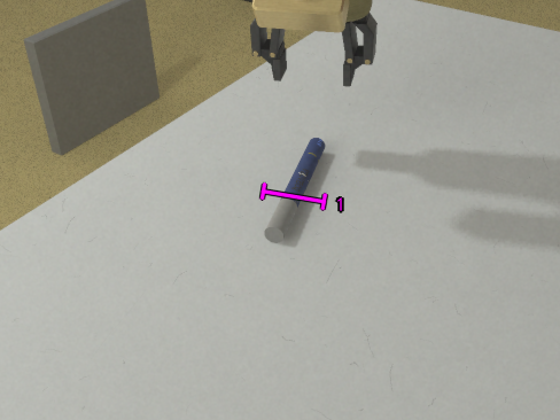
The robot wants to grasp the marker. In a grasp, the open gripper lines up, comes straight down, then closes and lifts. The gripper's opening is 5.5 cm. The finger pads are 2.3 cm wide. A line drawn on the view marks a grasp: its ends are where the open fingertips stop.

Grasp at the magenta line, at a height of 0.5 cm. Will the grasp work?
Yes.
